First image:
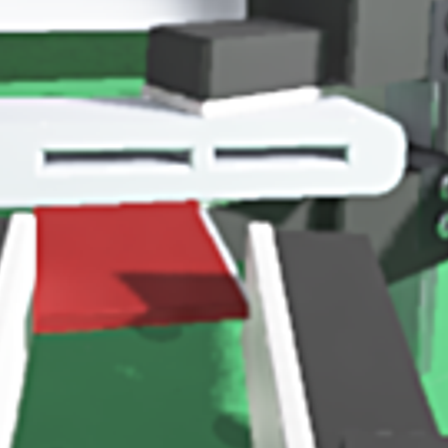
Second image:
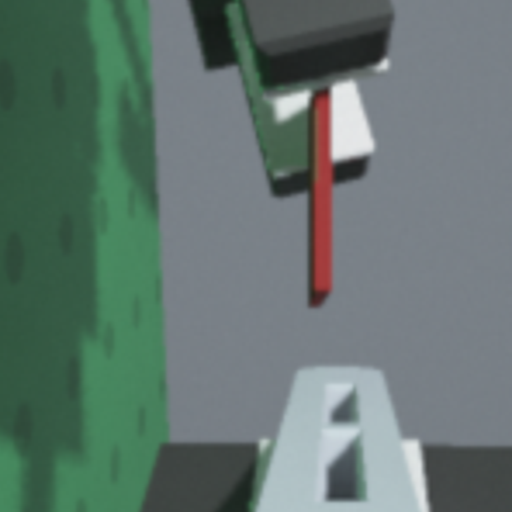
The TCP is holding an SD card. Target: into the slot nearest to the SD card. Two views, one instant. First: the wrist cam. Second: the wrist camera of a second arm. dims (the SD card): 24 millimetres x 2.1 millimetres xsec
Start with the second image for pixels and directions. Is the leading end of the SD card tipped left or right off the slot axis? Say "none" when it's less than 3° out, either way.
none

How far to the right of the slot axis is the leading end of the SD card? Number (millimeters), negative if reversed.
-3.0

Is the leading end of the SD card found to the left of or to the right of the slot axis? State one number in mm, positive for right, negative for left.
-3.0

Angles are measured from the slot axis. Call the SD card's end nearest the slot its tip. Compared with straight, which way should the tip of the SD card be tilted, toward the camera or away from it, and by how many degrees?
Away from the camera, 10°

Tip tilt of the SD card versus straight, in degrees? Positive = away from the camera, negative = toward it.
-10°

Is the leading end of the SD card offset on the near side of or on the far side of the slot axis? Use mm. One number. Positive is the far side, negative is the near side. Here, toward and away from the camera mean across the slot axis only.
3.7

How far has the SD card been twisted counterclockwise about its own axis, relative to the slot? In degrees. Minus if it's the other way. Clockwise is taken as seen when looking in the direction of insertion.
4

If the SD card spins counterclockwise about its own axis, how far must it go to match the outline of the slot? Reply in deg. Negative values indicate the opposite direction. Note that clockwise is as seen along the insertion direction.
-4
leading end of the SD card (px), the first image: (115, 208)
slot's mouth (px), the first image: (117, 160)
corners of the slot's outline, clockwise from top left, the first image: (42, 153), (191, 150), (189, 168), (41, 171)
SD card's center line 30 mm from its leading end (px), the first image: (142, 309)
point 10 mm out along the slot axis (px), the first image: (135, 181)
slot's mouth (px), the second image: (341, 401)
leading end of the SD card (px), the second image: (318, 300)
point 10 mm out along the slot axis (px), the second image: (341, 322)
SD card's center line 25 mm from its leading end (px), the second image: (319, 120)
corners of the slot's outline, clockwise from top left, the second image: (330, 384), (351, 384), (354, 422), (328, 422)
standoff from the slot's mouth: 12.5 mm
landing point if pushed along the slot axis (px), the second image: (318, 395)
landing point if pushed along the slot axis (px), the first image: (94, 180)
